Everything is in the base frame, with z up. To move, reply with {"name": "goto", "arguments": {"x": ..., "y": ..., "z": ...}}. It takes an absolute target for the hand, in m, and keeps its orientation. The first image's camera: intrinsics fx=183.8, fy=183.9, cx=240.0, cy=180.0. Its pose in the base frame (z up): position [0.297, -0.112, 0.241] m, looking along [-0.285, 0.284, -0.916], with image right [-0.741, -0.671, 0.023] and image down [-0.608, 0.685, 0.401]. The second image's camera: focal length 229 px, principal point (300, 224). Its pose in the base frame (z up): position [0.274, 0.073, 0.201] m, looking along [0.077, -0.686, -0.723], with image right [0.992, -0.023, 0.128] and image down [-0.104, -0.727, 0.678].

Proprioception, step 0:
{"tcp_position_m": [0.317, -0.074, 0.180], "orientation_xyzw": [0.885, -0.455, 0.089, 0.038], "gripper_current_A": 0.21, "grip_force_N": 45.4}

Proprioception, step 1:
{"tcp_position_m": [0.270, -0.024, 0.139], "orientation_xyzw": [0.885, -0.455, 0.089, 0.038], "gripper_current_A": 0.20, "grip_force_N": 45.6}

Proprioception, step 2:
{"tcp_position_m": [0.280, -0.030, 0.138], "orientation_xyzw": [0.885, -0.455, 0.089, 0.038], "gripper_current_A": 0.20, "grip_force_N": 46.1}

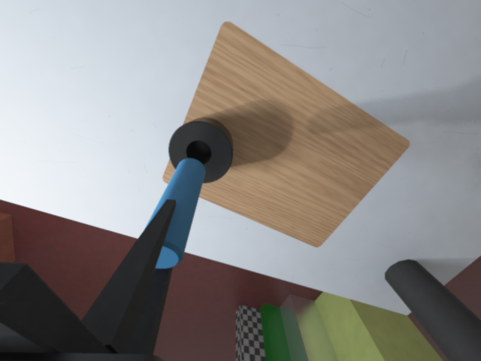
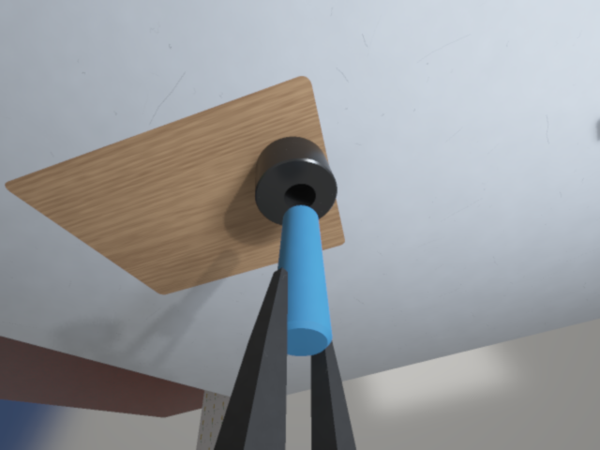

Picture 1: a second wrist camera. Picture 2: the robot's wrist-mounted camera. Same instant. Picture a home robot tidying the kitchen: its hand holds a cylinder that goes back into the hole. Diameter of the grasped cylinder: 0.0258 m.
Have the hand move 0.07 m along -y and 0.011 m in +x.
{"name": "goto", "arguments": {"x": 0.291, "y": -0.100, "z": 0.138}}
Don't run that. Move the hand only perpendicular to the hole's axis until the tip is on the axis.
{"name": "goto", "arguments": {"x": 0.284, "y": -0.035, "z": 0.138}}
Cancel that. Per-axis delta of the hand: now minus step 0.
[-0.037, 0.044, -0.042]
